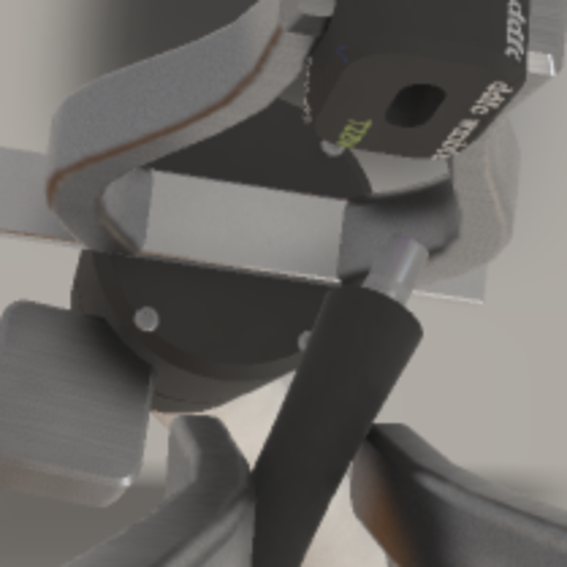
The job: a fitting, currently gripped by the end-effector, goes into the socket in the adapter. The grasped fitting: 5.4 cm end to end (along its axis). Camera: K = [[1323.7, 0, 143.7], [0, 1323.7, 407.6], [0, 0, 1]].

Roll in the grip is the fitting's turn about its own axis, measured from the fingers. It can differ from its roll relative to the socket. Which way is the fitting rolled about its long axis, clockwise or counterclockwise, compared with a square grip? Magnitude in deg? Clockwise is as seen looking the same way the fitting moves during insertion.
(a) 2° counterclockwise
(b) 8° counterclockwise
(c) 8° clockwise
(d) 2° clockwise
b
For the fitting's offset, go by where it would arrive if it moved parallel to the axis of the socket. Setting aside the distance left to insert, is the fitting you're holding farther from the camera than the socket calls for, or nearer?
Nearer
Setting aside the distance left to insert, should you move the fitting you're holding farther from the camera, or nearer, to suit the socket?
Farther
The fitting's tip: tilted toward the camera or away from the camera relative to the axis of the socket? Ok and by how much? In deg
away, 4°
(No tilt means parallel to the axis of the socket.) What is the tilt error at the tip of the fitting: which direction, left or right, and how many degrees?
Right, 20°
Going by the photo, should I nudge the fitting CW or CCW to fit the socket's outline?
Nudge it 8° CW.
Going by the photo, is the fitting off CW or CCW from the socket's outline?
It's off 8° CCW.
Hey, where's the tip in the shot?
(403, 256)
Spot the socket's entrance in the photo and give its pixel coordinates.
(414, 106)
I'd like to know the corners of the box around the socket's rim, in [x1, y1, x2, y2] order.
[384, 83, 445, 127]
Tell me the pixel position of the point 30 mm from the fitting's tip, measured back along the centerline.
(284, 499)
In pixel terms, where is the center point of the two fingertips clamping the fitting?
(286, 464)
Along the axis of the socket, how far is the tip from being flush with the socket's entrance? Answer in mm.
20 mm
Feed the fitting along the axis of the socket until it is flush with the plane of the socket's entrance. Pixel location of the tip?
(415, 86)
